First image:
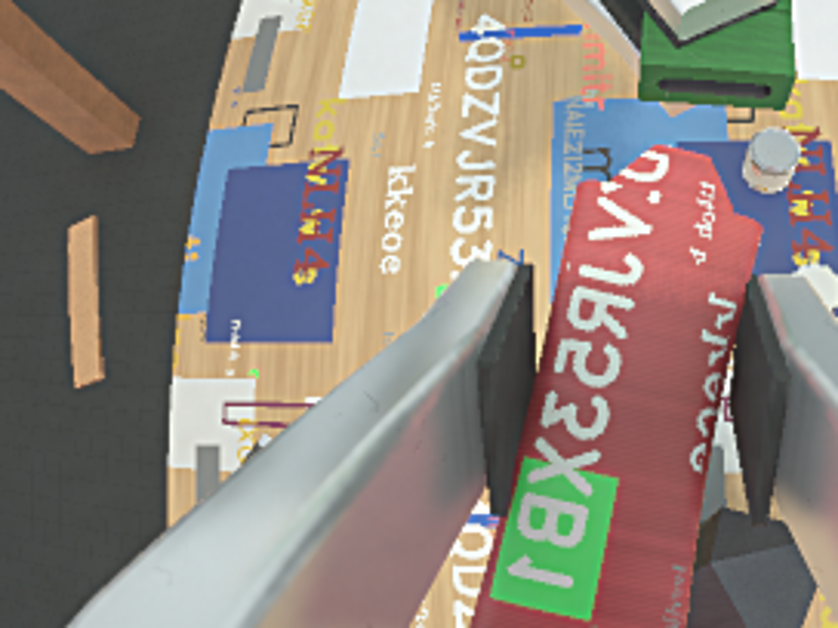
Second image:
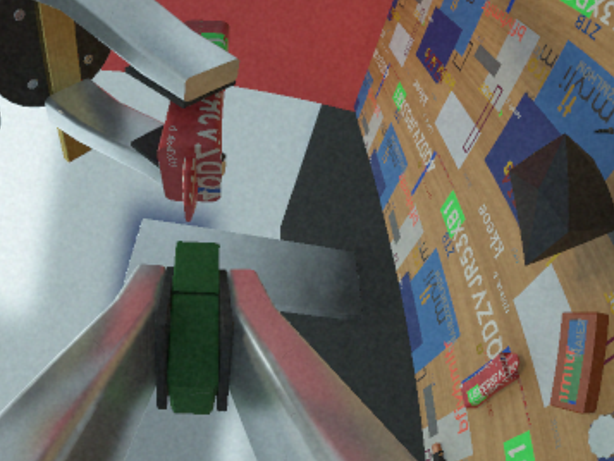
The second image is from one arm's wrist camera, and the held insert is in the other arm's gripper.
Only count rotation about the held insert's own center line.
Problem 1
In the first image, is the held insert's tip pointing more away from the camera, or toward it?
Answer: Away
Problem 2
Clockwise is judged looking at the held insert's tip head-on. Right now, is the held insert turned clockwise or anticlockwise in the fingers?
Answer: Anticlockwise
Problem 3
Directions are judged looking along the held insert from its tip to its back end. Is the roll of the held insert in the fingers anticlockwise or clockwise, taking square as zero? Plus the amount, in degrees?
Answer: Anticlockwise, 4 degrees
